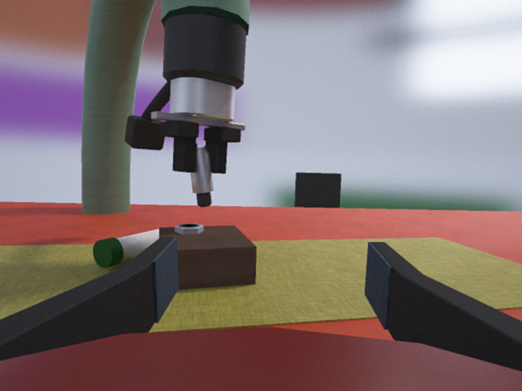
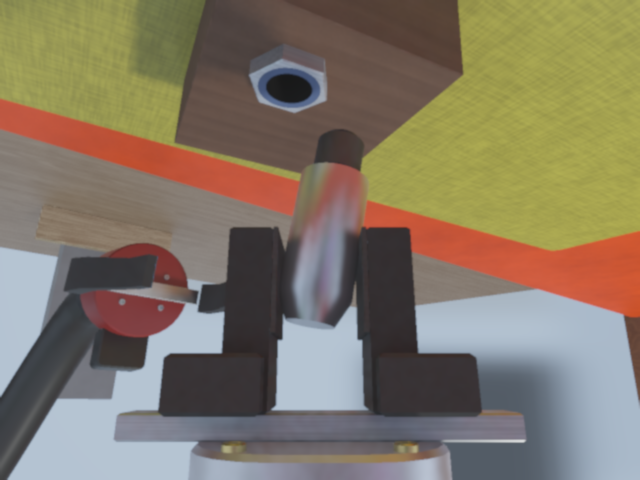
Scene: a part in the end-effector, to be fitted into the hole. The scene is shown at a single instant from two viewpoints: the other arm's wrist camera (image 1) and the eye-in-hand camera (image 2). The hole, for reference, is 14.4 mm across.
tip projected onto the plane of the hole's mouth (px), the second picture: x=343, y=89
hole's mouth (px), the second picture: x=289, y=89
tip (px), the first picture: x=204, y=206
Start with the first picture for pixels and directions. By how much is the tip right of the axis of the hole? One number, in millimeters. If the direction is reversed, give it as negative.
+13.9
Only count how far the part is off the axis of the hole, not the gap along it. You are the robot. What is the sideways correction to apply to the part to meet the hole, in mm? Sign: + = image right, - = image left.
-13.9 mm
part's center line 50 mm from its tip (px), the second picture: x=313, y=305
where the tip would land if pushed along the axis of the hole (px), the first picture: x=204, y=223
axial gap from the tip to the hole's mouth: 16.9 mm
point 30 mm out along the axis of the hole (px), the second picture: x=283, y=177
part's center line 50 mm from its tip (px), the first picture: x=198, y=153
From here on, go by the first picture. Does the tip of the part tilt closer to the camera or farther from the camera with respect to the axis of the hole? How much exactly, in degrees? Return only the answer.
farther, 3 deg
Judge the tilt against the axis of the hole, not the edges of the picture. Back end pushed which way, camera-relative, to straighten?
Away from the camera.
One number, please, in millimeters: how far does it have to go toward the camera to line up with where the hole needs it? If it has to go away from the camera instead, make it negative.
+9.1 mm
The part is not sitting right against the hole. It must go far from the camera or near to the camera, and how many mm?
Near to the camera, by 9.1 mm.
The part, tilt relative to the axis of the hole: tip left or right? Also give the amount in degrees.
right, 7 deg
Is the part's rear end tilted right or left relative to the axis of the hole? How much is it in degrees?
left, 7 deg
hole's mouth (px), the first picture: x=189, y=225
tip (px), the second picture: x=342, y=138
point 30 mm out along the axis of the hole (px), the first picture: x=189, y=193
